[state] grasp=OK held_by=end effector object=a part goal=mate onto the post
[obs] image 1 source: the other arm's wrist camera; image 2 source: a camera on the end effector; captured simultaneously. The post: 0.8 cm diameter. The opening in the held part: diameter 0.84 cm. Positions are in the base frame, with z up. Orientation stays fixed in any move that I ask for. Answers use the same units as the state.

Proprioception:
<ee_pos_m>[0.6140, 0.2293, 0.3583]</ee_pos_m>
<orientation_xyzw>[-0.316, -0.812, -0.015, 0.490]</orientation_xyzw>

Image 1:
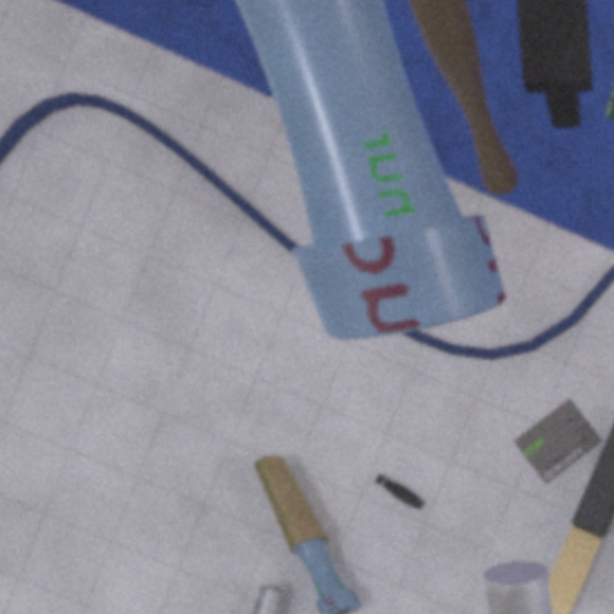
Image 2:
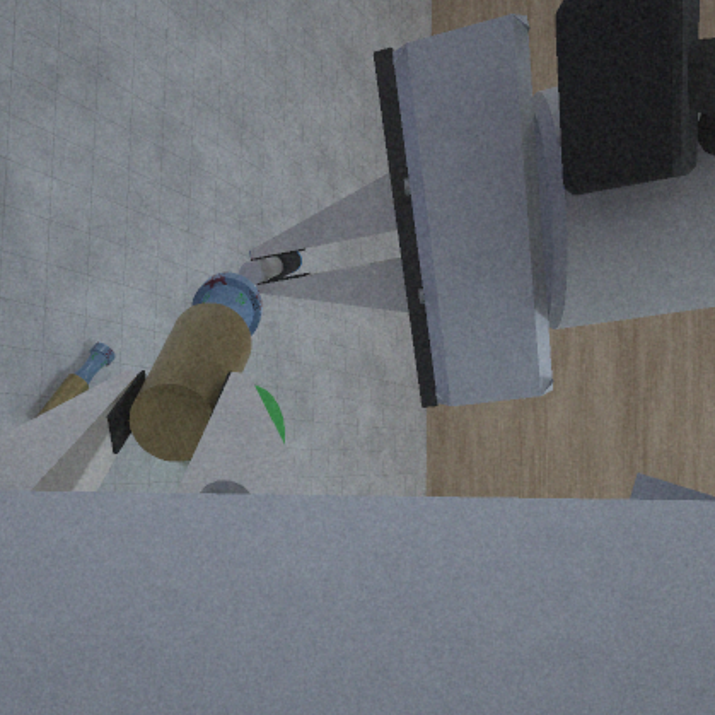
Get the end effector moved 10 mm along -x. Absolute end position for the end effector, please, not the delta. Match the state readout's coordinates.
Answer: [0.6040, 0.2293, 0.3583]

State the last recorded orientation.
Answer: [-0.316, -0.812, -0.015, 0.490]
